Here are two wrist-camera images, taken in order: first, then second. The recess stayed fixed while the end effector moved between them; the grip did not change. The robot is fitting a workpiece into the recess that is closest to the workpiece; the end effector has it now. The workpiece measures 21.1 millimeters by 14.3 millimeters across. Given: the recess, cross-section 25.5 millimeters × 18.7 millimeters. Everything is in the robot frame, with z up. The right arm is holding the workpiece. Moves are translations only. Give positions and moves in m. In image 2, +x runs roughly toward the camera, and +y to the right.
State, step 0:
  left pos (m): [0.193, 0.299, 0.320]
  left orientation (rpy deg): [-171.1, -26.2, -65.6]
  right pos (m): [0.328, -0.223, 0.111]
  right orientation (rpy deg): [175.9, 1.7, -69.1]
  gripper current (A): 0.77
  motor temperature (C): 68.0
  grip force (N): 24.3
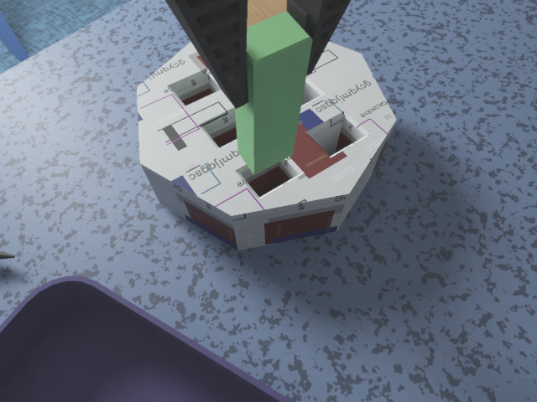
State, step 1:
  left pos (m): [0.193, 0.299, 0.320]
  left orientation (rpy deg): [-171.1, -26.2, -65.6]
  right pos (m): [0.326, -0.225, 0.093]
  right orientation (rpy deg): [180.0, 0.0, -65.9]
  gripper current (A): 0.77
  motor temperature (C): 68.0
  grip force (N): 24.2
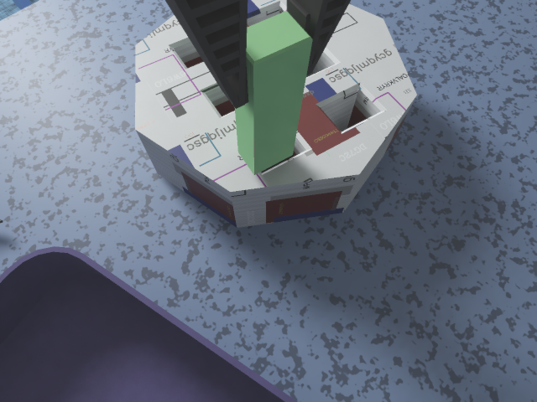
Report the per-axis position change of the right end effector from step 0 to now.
[-0.002, -0.002, -0.018]

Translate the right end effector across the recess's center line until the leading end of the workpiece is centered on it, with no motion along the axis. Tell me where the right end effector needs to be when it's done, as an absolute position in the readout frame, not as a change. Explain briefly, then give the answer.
Now at [0.326, -0.225, 0.093]
Move by [-0.007, 0.005, 0.000]
x: 0.326 - 0.007 = 0.319
y: -0.225 + 0.005 = -0.220
z: 0.093 + 0.000 = 0.093
Final answer: [0.319, -0.220, 0.093]

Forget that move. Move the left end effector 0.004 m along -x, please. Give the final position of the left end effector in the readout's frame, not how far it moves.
[0.189, 0.299, 0.320]
